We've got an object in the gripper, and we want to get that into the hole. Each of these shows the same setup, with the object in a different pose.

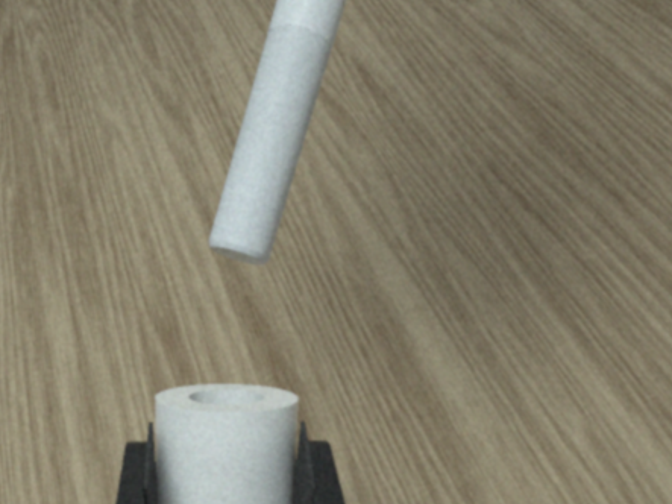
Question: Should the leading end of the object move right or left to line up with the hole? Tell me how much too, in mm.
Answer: Left, 1.8 mm

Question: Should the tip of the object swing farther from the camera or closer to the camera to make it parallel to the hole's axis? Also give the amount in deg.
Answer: Farther, 9°
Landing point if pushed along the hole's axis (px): (235, 388)
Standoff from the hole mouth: 25.8 mm

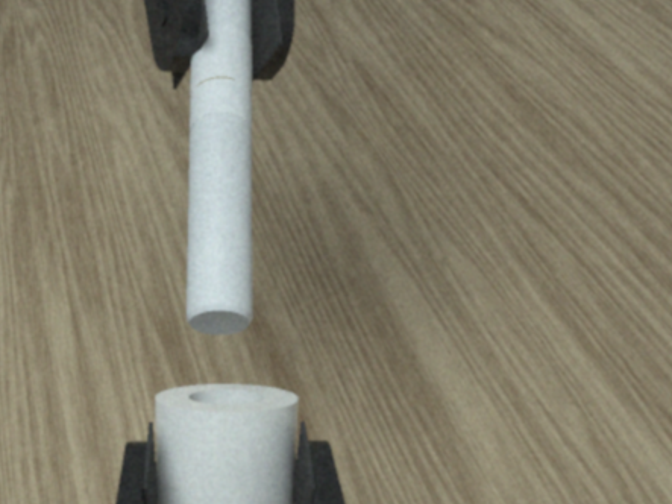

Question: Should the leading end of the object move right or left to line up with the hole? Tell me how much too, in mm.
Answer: Right, 1.4 mm

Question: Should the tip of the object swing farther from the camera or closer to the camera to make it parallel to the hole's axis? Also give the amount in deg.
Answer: Farther, 29°
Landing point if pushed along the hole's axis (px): (218, 398)
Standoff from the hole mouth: 14.0 mm

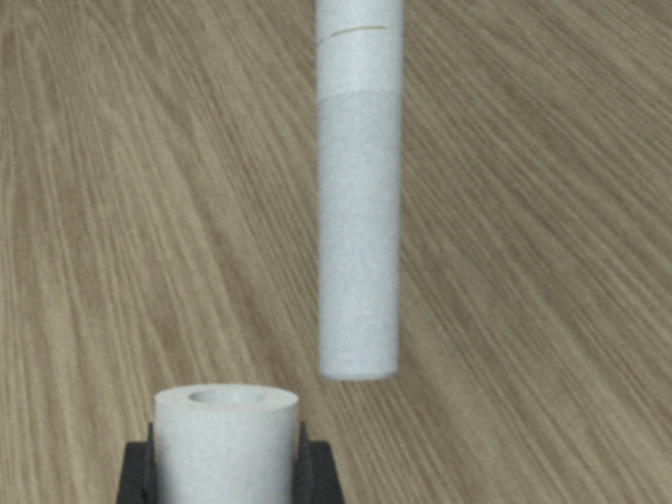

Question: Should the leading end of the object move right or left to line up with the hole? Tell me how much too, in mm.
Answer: Left, 22.4 mm

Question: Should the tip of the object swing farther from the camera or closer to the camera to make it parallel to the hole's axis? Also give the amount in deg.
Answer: Farther, 5°
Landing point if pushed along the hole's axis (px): (355, 423)
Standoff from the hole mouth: 7.6 mm

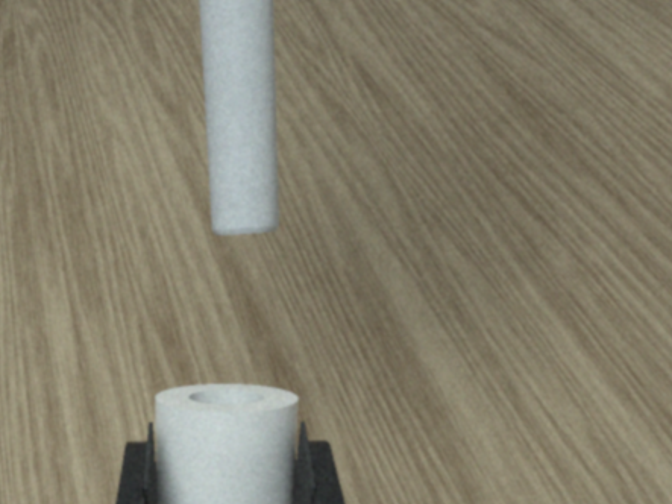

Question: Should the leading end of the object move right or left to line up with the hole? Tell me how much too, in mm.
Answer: Left, 3.2 mm

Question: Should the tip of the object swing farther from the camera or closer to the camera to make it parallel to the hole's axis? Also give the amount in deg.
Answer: Closer, 3°
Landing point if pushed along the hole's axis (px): (243, 395)
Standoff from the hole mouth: 29.7 mm

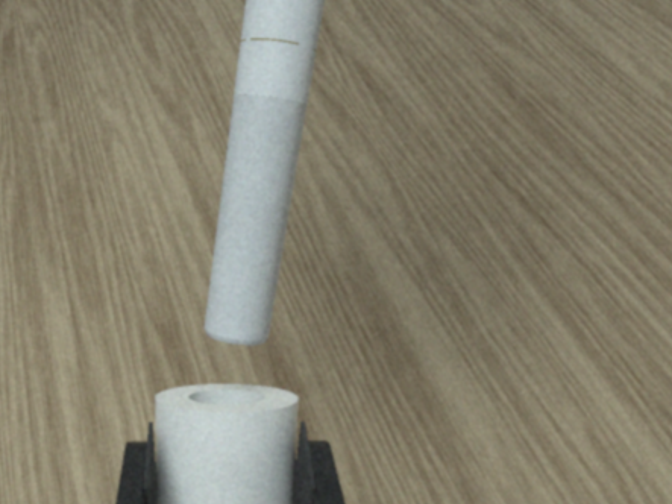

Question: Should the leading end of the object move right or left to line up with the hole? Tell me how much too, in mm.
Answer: Left, 1.6 mm

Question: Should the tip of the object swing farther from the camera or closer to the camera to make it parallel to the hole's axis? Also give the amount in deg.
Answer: Closer, 6°
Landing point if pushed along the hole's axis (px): (234, 396)
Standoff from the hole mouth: 11.2 mm

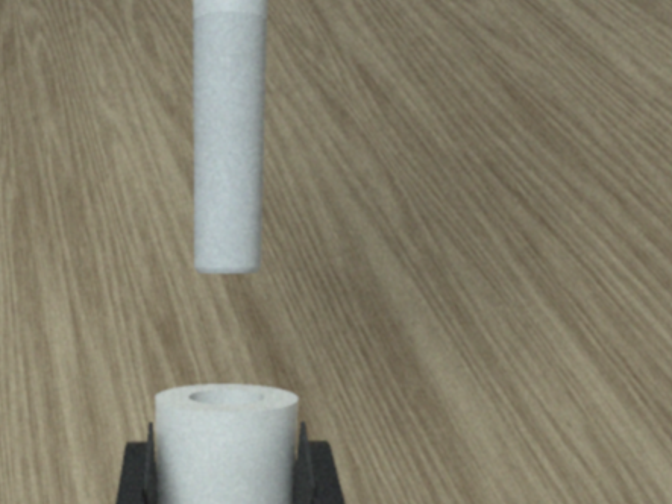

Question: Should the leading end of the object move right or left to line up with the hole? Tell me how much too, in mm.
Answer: 0.0 mm

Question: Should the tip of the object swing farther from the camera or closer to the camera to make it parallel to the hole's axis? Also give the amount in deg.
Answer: 0°
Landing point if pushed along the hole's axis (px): (226, 396)
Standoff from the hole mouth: 22.9 mm
